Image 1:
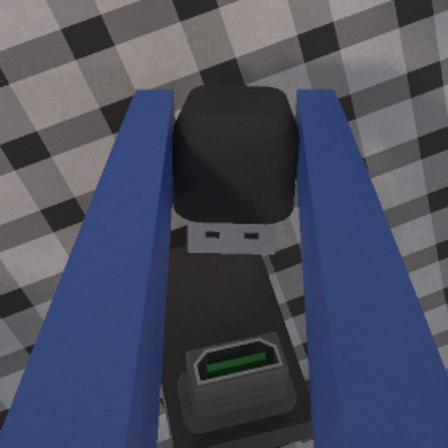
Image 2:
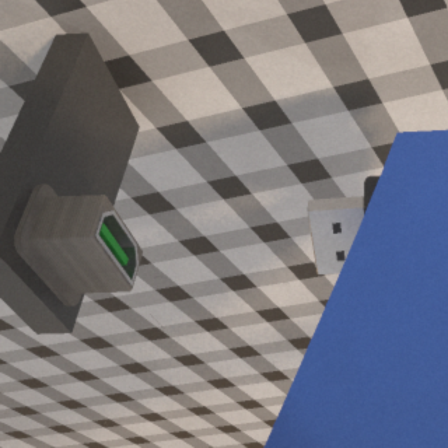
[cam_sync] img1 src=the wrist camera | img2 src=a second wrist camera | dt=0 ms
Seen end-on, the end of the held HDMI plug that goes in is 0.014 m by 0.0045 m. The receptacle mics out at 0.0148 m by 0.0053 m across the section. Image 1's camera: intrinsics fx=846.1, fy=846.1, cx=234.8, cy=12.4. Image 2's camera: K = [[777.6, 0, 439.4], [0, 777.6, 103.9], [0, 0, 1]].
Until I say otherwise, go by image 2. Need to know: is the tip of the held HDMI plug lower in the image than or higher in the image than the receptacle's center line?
Higher
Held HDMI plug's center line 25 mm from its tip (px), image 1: (236,121)

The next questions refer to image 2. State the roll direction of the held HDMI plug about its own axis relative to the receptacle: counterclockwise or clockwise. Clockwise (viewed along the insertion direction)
Clockwise

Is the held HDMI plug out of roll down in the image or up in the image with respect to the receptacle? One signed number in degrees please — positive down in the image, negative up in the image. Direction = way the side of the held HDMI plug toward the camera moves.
-14

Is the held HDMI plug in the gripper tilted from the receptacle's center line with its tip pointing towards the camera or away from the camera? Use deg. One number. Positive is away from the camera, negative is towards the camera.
-5

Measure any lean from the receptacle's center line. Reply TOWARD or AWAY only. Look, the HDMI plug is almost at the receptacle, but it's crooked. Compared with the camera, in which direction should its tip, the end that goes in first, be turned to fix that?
AWAY
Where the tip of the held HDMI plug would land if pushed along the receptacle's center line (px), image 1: (230,360)
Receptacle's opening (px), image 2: (119,244)
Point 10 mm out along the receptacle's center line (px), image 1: (236,326)
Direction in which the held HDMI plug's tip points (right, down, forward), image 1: [-0.04, 0.87, 0.50]
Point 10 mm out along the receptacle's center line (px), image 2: (179,242)
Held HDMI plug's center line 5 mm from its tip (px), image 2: (343,232)

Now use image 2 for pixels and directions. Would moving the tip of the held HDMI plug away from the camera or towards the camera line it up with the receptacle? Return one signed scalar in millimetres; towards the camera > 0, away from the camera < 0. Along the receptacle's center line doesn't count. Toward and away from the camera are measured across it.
-0.8

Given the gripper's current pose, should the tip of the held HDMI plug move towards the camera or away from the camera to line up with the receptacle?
Away
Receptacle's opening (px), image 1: (236,359)
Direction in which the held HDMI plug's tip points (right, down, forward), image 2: [-1.00, 0.06, -0.05]
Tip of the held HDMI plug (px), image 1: (231,244)
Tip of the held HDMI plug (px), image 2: (312,234)
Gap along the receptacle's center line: 32.4 mm

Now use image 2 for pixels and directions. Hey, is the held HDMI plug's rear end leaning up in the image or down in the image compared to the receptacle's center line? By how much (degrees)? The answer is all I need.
Up, 2°

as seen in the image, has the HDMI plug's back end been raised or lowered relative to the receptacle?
it's been raised.
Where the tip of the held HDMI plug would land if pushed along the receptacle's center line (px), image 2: (117,240)
